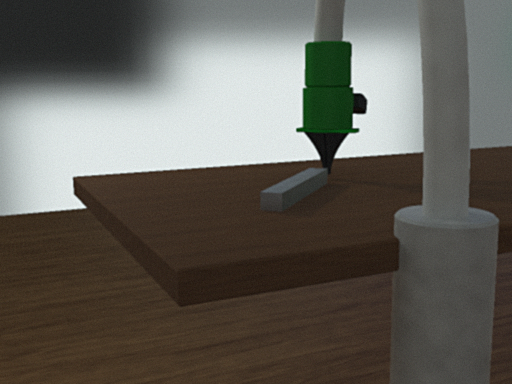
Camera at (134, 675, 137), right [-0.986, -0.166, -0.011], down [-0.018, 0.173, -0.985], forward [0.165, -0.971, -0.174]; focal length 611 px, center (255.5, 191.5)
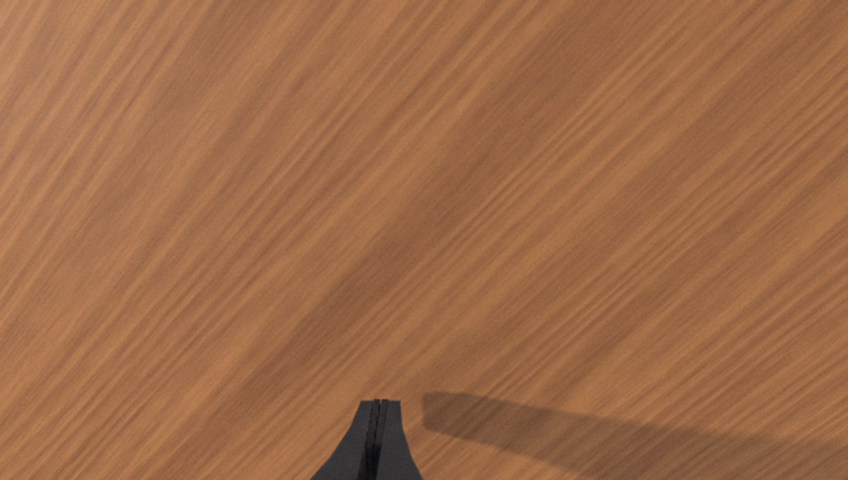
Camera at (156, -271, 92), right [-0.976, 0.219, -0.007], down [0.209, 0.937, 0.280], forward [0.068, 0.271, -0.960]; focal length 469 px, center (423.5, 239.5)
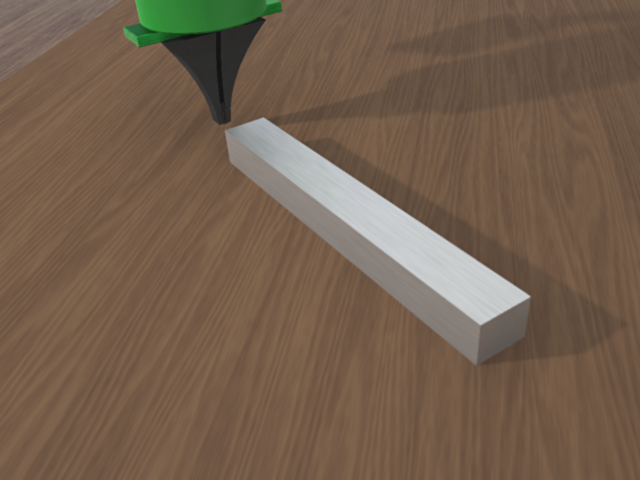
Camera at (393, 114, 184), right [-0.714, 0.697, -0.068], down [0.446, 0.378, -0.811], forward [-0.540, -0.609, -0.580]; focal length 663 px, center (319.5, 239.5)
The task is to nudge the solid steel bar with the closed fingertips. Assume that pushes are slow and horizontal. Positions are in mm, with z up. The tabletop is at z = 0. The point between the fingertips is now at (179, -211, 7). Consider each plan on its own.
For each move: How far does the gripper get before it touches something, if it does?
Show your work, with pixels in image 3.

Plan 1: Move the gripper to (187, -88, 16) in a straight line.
Path of the gripper's tip: (222, 121) to (356, 175)
Height above the table: 7 mm to 16 mm
After 34 mm, a finger hits the solid steel bar at (263, 117).
Answer: About 34 mm

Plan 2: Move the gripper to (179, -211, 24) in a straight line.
Path of the gripper's tip: (222, 121) to (217, 95)
Height above the table: 7 mm to 24 mm
Nothing is in the way.
Answer: All the way

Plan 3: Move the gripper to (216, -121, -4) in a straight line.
Path of the gripper's tip: (222, 121) to (274, 210)
Height above the table: 7 mm to -4 mm
After 34 mm, a finger hits the solid steel bar at (249, 122).
Answer: About 34 mm

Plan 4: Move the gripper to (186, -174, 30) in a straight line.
Path of the gripper's tip: (222, 121) to (246, 105)
Height above the table: 7 mm to 30 mm
Nothing is in the way.
Answer: All the way

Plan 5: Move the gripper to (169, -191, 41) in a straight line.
Path of the gripper's tip: (222, 121) to (247, 71)
Height above the table: 7 mm to 41 mm
Nothing is in the way.
Answer: All the way
